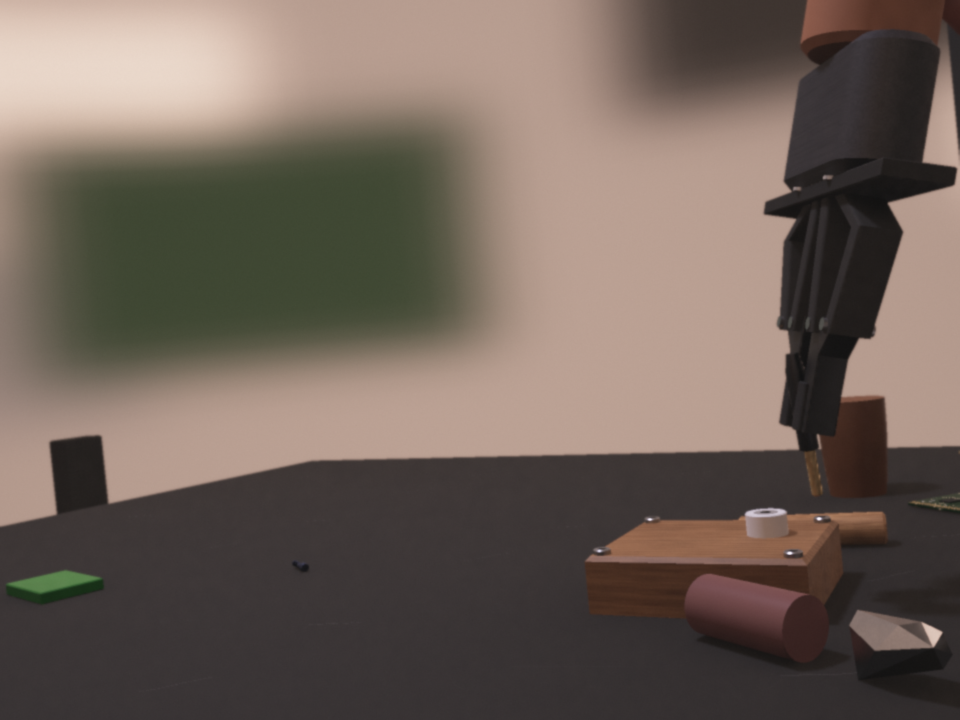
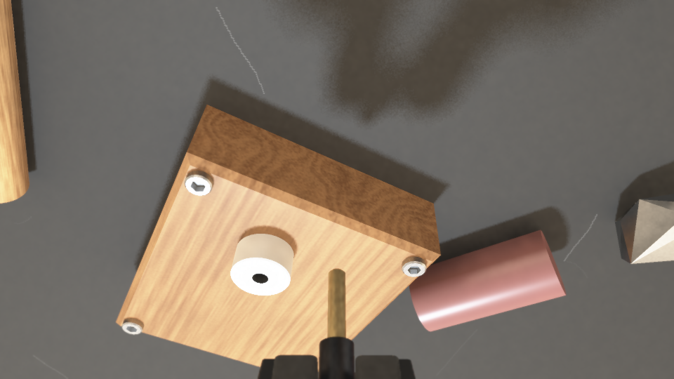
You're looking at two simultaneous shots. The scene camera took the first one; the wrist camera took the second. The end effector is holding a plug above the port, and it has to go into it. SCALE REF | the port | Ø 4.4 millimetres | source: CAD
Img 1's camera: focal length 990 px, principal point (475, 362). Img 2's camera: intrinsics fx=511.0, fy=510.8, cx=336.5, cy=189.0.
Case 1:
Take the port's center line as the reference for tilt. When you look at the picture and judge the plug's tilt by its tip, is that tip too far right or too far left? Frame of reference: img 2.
The tip is too far left.
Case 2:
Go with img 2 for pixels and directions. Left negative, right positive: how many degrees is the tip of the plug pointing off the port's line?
-3°
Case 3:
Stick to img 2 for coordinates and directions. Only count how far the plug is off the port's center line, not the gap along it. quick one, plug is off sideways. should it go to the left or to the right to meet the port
to the left
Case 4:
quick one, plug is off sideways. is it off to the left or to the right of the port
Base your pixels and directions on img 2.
to the right
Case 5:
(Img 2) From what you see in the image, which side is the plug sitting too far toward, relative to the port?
The right
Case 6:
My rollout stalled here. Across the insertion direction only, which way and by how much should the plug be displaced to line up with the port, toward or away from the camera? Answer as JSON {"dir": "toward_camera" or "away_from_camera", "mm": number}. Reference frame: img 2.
{"dir": "away_from_camera", "mm": 17}
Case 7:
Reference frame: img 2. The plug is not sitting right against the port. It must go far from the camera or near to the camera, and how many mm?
Far from the camera, by 17 mm.
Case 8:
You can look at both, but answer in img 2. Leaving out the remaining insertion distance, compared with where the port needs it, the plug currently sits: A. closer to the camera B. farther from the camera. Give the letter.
A
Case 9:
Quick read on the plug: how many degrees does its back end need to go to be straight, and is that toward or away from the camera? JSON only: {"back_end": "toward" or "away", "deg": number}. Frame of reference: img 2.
{"back_end": "toward", "deg": 5}
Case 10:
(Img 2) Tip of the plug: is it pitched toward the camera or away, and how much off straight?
Toward, 5°
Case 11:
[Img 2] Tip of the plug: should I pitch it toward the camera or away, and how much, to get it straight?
Away, 5°
